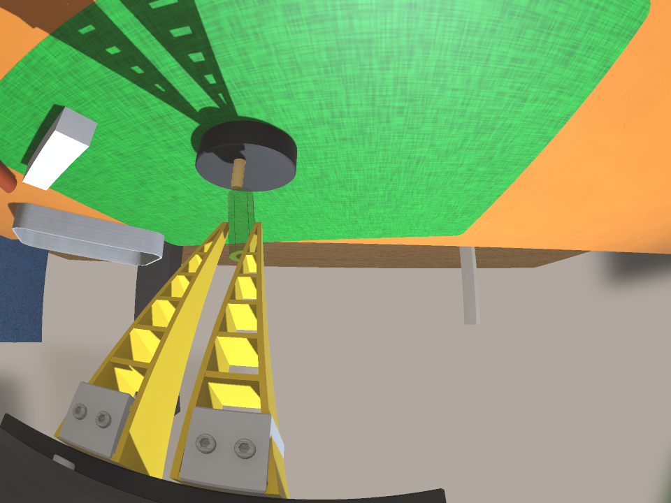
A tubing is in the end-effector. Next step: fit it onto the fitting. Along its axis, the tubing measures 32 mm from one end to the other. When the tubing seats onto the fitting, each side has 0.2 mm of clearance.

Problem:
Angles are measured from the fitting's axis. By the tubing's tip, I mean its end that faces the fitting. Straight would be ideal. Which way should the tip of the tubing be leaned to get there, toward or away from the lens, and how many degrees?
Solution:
Toward the lens, 12.2°

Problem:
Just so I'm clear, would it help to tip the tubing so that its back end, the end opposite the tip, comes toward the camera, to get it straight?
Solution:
No

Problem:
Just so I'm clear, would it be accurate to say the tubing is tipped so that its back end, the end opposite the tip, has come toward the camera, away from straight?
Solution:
Yes

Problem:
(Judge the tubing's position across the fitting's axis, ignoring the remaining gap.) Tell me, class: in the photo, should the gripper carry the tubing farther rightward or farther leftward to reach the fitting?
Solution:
It should carry it farther leftward.

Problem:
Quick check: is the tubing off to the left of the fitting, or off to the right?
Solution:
It's off to the right.

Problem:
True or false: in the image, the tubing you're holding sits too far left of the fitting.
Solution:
False

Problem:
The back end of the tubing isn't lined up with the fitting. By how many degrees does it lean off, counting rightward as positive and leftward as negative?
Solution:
+5.9°

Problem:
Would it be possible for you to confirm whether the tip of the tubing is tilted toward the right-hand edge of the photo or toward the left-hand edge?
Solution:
It is tilted toward the left-hand edge.
